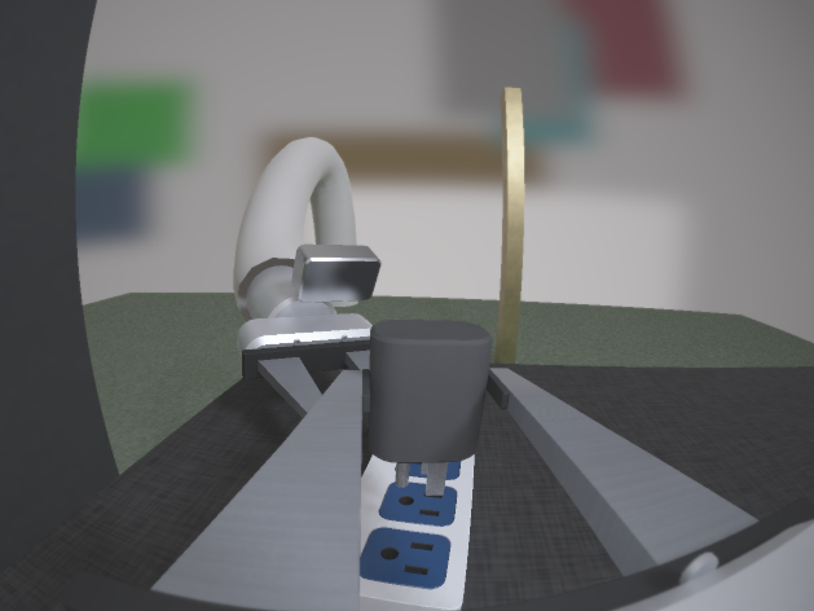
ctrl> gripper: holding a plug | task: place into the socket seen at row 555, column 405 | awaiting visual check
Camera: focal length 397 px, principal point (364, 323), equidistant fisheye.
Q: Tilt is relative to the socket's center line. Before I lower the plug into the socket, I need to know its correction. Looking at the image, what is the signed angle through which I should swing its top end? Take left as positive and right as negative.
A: 2°
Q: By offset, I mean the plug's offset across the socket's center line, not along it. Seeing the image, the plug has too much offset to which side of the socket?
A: The right
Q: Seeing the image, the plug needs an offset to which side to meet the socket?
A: The left
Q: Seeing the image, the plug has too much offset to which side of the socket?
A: The right
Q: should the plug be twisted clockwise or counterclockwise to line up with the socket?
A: clockwise
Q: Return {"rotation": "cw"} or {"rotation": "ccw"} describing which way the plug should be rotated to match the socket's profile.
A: {"rotation": "cw"}
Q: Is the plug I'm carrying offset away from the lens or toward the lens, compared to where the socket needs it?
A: It's offset away from the lens.
